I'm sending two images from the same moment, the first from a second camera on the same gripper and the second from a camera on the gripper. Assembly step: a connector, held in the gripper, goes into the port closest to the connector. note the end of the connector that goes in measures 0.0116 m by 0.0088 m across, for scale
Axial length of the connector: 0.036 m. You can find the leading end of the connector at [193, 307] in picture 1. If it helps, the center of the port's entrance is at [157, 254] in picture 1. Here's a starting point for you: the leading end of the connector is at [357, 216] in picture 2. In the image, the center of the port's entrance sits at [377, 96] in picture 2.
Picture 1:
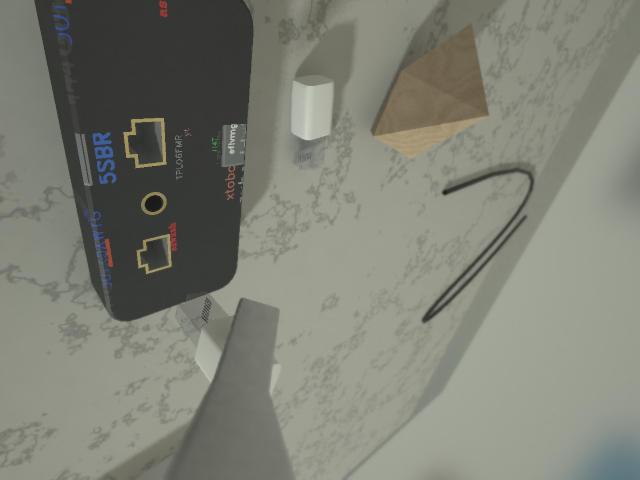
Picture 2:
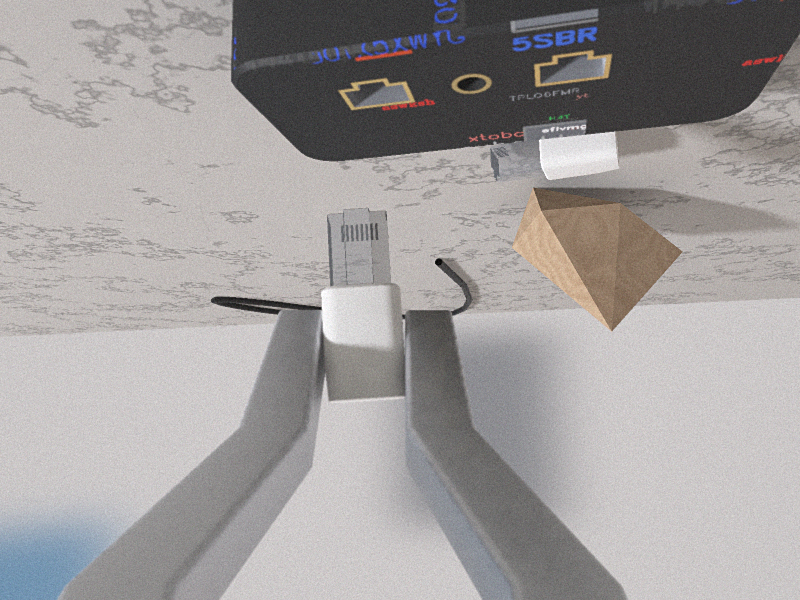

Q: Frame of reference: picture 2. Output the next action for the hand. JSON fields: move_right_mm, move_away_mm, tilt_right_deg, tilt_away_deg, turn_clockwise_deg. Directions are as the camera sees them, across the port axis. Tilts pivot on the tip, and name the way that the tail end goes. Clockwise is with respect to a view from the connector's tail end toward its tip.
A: {"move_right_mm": 4.2, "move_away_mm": -1.4, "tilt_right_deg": -3, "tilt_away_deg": 2, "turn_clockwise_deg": -13}
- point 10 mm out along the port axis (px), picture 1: [170, 270]
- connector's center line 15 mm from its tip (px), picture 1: [217, 337]
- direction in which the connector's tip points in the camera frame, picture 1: [-0.65, -0.48, 0.59]
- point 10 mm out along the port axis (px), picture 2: [378, 142]
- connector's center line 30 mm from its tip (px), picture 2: [366, 367]
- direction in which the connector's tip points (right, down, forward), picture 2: [-0.07, -0.98, 0.19]
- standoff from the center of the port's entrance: 25 mm
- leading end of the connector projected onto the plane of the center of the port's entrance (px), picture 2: [356, 99]
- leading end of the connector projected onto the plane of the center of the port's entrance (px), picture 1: [159, 264]
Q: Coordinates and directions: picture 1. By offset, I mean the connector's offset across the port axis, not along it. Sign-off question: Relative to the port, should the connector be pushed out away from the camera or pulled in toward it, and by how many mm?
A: In toward the camera, 4 mm
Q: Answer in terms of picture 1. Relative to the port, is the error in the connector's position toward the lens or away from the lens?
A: Away from the lens
